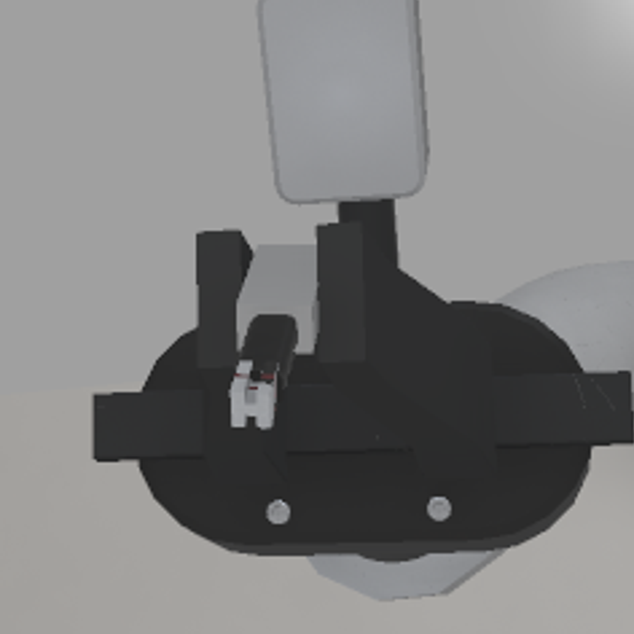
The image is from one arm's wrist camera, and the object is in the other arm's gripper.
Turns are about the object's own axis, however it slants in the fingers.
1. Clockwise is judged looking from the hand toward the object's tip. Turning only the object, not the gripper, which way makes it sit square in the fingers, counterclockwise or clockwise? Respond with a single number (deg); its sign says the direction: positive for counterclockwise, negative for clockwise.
-5
